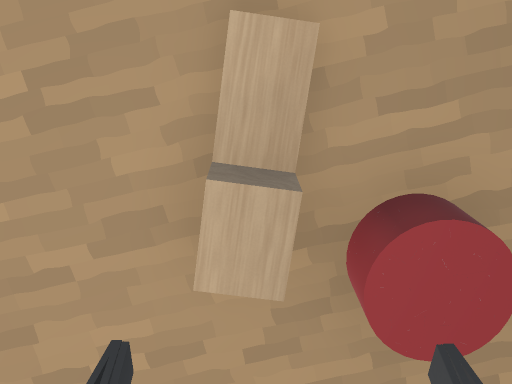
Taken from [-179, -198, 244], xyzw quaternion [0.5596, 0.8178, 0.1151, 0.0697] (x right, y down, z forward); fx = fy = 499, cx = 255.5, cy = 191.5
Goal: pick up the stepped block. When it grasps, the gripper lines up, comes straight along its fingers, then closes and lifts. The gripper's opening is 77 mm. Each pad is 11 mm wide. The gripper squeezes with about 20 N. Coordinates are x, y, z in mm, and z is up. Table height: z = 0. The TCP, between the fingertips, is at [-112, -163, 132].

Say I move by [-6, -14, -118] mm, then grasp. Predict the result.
It's held firmly, and lifts cleanly.
